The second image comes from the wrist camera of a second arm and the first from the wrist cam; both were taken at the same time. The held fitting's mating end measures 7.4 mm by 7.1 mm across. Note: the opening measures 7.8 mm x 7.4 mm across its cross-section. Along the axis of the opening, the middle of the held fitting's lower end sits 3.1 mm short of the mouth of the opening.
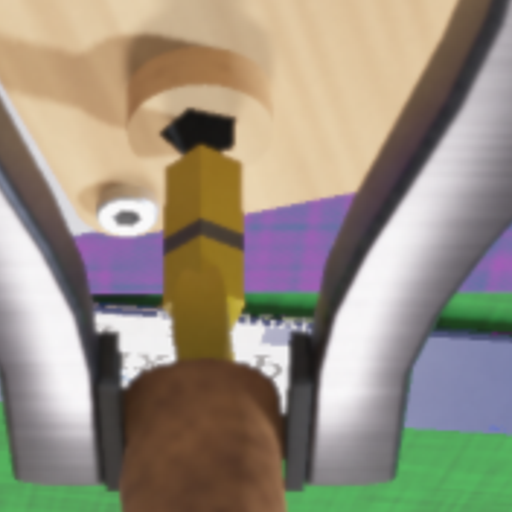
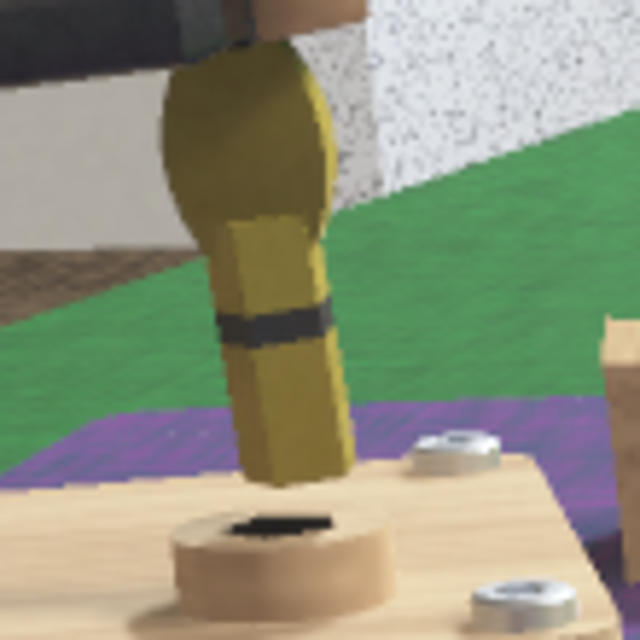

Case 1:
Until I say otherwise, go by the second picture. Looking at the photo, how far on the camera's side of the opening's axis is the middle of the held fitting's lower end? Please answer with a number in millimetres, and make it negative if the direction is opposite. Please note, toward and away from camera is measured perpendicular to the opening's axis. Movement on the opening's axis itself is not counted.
0.2
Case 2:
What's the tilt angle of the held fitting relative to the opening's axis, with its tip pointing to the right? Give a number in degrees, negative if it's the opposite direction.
3
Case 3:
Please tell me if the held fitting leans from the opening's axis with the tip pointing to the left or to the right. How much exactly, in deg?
3 degrees right
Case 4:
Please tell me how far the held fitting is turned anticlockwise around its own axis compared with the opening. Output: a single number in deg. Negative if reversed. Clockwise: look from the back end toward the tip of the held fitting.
-11
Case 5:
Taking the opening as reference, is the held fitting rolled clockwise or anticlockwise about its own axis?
Clockwise
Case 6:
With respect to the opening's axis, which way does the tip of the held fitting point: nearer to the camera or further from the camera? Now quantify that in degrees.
1 degree further
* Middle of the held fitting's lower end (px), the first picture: [204, 171]
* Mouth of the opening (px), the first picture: [200, 133]
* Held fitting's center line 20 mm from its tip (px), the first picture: [204, 343]
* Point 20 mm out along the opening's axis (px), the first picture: [206, 309]
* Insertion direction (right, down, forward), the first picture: [-0.03, -0.87, 0.50]
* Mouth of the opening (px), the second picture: [280, 525]
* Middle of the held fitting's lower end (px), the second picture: [303, 475]
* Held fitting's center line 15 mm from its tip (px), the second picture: [264, 239]
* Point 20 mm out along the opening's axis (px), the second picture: [245, 209]
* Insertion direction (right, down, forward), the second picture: [0.10, 0.99, -0.04]
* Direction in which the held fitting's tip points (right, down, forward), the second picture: [0.16, 0.99, -0.03]
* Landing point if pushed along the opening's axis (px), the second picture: [308, 524]
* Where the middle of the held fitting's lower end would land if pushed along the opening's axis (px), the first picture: [203, 145]
